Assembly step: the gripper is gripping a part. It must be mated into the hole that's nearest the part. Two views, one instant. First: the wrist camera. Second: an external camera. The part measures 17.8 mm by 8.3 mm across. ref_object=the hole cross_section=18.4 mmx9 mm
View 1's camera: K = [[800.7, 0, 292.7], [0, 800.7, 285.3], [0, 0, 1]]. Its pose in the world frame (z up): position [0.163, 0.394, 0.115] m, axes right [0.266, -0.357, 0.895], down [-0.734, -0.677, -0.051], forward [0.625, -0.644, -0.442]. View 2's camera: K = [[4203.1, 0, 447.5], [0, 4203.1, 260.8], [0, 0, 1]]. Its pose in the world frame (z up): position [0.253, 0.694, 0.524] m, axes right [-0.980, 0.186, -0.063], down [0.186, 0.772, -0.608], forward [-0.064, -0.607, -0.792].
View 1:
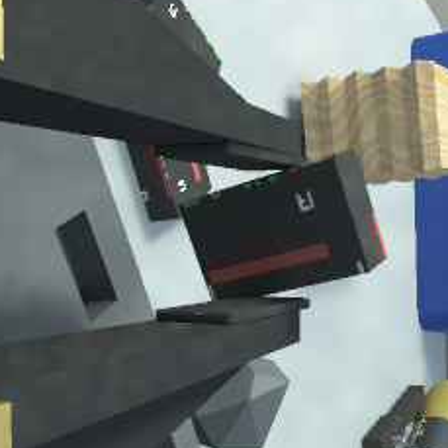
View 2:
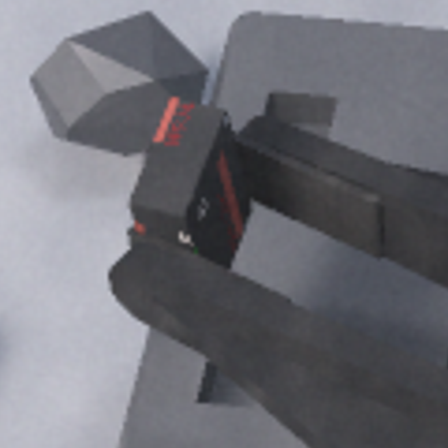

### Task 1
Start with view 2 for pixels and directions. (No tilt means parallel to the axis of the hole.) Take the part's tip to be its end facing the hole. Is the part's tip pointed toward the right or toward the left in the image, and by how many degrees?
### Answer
Toward the right, 3°

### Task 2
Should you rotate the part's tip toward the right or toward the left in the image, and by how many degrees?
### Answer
Toward the left, 3°

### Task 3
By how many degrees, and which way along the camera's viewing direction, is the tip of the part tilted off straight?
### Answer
8° away from the camera

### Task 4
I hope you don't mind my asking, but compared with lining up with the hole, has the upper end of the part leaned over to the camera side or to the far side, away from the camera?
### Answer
Camera side

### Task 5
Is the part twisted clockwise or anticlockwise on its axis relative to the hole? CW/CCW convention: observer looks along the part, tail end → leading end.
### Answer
Clockwise

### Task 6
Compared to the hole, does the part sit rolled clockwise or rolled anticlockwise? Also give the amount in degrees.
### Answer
Clockwise, 9°

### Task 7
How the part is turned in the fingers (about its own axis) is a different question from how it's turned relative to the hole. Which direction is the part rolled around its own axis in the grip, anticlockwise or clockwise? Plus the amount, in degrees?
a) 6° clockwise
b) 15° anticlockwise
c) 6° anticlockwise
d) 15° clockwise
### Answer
b
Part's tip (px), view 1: (208, 250)
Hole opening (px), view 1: (87, 266)
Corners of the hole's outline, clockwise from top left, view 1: (54, 229), (85, 209), (117, 299), (90, 322)
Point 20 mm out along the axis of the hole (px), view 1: (180, 258)
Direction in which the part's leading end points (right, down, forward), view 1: [-0.85, 0.19, 0.50]
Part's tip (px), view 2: (206, 256)
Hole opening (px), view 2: (237, 356)
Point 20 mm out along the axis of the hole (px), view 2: (223, 275)
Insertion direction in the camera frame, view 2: [0.06, 0.61, 0.79]
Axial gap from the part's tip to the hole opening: 25 mm
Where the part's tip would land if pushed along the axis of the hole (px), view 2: (224, 356)
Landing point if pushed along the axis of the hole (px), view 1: (93, 259)
